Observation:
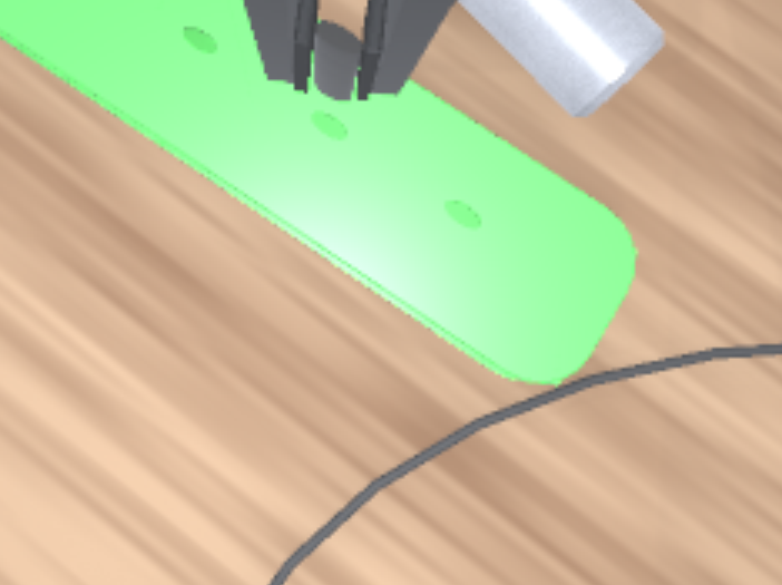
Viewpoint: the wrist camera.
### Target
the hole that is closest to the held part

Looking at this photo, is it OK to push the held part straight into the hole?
No. Turn the held part 3° clockwise, as seen from its top. Then push it straight in.
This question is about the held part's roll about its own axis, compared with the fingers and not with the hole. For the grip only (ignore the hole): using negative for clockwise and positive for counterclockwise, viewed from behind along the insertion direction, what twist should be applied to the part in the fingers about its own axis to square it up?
24°
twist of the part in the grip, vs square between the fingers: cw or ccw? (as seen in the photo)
cw
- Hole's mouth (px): [329, 125]
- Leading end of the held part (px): [332, 88]
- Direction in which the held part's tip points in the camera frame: [-0.04, 0.23, 0.97]
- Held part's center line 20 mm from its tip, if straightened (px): [336, 56]
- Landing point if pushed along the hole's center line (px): [327, 125]
